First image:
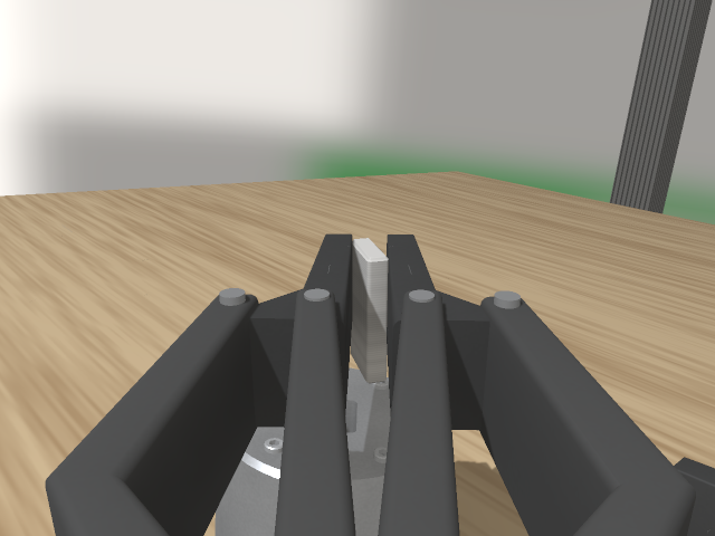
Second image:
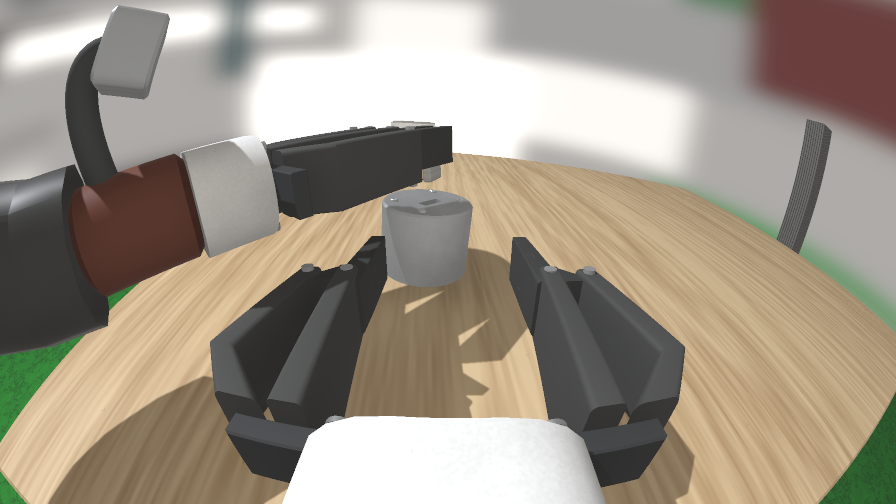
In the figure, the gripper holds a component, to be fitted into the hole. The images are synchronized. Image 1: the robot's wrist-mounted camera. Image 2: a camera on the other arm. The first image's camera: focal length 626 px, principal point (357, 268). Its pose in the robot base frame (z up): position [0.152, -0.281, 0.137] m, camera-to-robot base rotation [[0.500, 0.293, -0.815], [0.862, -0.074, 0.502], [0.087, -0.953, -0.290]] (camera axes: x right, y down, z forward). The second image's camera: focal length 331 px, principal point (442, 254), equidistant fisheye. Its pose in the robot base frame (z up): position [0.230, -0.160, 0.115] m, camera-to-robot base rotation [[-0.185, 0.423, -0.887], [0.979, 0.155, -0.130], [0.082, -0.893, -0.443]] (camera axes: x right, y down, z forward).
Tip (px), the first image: (368, 368)
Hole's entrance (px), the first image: (344, 415)
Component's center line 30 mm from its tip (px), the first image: (369, 258)
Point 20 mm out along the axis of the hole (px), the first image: (350, 347)
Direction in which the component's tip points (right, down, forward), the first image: [0.00, 0.94, 0.35]
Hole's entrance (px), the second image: (430, 202)
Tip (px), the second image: (432, 179)
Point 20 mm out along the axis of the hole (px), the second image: (433, 172)
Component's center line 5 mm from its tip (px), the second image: (432, 172)
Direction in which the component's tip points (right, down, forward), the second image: [0.02, 0.90, 0.44]
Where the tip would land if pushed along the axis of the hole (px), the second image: (430, 205)
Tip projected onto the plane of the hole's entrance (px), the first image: (362, 427)

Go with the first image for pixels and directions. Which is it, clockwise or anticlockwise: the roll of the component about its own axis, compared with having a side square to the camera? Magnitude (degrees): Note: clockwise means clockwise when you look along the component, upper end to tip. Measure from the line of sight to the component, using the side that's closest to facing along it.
Anticlockwise, 17°

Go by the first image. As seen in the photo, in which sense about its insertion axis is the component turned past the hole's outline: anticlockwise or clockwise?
anticlockwise

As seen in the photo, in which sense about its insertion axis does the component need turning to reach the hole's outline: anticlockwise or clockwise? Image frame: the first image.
clockwise

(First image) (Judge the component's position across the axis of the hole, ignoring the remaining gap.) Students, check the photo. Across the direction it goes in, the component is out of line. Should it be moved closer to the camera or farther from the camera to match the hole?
Farther

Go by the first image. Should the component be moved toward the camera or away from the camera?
away from the camera

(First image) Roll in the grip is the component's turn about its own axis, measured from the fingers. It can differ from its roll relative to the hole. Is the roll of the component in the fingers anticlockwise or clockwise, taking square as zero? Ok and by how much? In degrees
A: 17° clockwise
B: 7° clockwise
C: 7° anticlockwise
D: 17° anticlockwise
D

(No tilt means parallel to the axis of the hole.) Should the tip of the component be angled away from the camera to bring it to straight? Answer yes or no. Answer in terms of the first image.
no

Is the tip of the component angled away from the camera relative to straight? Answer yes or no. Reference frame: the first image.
yes

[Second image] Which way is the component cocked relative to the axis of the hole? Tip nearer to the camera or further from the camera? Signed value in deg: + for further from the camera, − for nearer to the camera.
0

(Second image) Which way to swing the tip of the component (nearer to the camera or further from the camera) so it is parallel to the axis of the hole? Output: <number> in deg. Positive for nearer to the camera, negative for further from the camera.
0

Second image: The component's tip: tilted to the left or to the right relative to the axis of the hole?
Right

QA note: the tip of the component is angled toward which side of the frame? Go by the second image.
Right
